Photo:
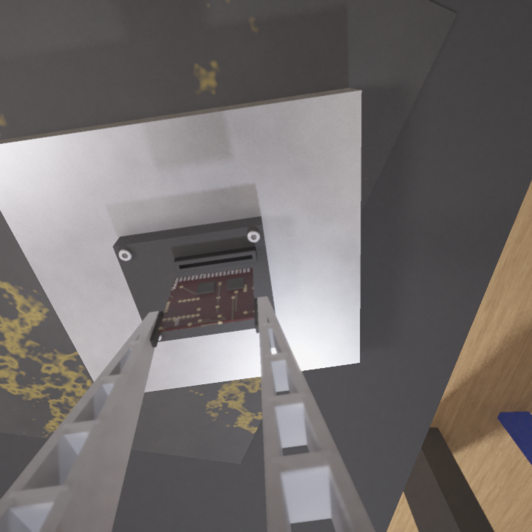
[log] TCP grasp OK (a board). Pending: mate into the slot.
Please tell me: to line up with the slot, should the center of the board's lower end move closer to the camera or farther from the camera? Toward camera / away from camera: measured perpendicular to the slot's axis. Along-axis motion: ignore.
farther
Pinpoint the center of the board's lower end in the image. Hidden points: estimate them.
(213, 274)
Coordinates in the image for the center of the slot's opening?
(215, 262)
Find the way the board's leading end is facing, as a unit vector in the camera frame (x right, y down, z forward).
[-0.06, -0.49, 0.87]
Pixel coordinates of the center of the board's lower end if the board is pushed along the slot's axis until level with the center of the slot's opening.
(215, 260)
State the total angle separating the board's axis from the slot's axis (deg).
0°
